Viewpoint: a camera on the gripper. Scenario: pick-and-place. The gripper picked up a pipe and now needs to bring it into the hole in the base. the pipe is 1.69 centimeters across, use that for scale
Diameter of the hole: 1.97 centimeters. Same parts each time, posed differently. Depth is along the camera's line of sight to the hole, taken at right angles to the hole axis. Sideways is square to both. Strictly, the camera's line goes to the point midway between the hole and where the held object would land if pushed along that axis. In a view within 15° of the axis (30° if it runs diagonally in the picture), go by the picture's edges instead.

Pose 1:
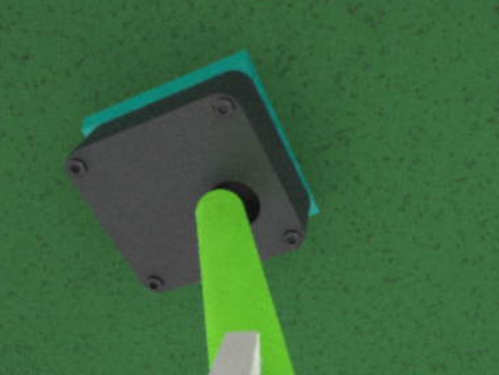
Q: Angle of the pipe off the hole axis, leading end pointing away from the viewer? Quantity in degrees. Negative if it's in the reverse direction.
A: 16
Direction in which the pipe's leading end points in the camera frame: [-0.20, -0.35, 0.91]

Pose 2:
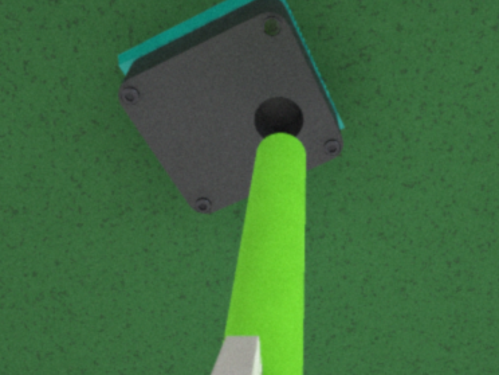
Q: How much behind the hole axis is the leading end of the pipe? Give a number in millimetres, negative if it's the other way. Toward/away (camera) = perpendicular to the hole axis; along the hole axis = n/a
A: -3.9
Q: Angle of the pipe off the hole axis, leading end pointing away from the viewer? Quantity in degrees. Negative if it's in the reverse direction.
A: 2
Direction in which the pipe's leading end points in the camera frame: [-0.01, -0.51, 0.86]

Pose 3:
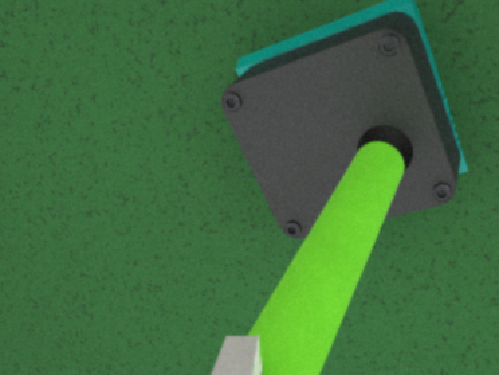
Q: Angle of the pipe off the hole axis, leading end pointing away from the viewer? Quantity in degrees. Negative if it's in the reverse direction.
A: 0
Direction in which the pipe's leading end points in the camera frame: [0.29, -0.48, 0.83]

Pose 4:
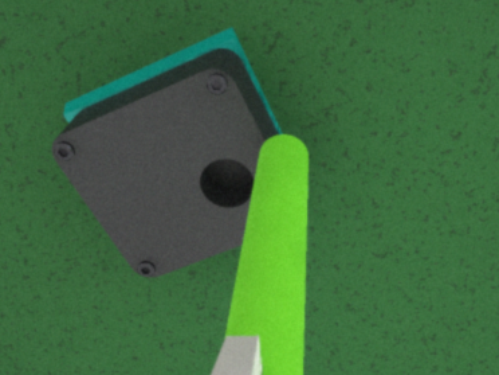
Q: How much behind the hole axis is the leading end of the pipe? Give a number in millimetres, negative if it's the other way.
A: -17.2
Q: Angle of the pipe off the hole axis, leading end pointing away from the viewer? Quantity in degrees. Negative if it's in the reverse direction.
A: 0
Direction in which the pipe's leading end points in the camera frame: [0.00, -0.51, 0.86]
